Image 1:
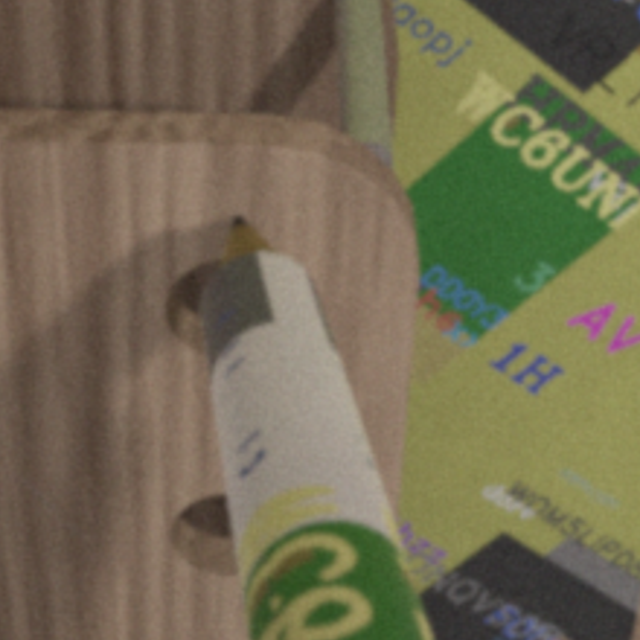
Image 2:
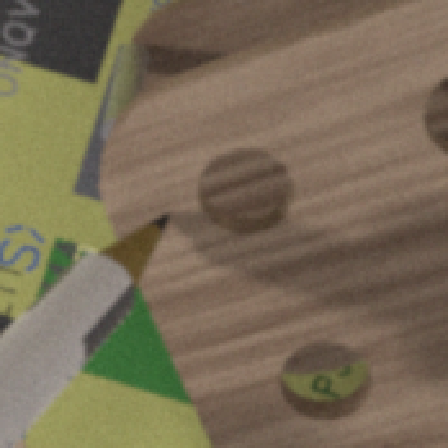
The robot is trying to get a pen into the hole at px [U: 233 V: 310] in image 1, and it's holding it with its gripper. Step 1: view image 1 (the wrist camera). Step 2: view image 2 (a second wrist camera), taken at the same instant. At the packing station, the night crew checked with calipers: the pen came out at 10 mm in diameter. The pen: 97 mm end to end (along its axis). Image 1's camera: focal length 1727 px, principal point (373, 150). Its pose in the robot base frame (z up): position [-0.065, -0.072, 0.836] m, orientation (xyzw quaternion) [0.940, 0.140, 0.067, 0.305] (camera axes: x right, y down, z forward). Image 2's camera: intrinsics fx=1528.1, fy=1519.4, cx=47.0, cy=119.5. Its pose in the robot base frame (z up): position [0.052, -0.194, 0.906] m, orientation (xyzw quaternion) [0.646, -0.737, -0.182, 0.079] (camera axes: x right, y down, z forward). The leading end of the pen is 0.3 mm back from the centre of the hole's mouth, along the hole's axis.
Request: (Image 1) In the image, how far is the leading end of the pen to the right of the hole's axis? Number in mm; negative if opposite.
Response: +0.2

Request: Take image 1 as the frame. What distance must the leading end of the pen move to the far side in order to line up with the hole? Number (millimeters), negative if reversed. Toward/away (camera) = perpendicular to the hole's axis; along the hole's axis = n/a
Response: +11.8

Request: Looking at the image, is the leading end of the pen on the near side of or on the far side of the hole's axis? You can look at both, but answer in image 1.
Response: near side

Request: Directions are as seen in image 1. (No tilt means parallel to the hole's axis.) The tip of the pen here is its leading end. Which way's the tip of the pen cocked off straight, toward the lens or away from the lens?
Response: Away

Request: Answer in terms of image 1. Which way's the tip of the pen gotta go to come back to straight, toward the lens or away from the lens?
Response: Toward
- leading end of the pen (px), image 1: (238, 220)
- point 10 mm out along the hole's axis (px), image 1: (231, 380)
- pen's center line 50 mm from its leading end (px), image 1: (296, 459)
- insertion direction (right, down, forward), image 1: [-0.04, -0.59, 0.81]
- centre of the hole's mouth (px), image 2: (245, 191)
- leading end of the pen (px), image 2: (167, 216)
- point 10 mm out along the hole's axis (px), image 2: (245, 221)
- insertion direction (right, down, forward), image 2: [0.12, -0.37, 0.92]
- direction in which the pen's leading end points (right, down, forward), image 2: [0.45, -0.37, 0.81]
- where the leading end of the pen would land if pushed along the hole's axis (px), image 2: (167, 215)
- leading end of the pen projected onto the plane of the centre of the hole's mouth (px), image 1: (238, 218)

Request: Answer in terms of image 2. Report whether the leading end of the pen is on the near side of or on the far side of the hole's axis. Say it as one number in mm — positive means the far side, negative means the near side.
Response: +4.4
